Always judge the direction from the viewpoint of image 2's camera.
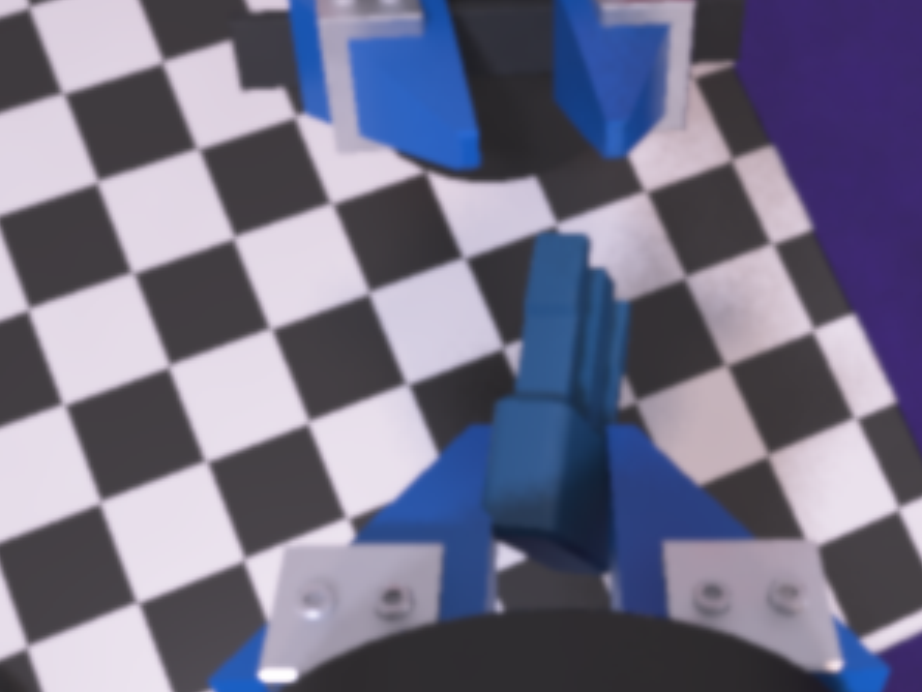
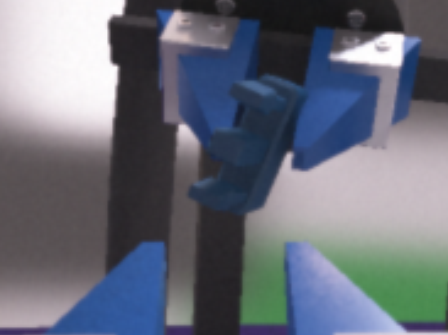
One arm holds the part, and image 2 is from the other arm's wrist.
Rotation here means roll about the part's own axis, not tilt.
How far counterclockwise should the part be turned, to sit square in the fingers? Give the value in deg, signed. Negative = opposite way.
17
